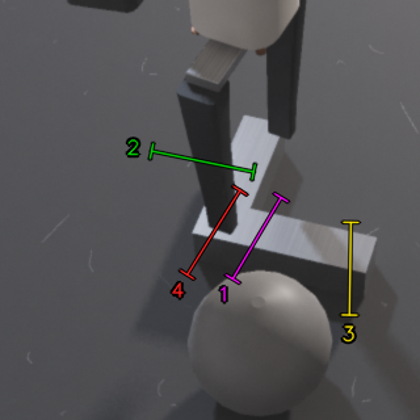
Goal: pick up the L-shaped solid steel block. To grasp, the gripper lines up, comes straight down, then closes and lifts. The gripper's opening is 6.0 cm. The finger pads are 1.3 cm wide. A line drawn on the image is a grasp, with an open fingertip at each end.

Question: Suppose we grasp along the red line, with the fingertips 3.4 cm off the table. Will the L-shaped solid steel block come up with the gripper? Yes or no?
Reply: No
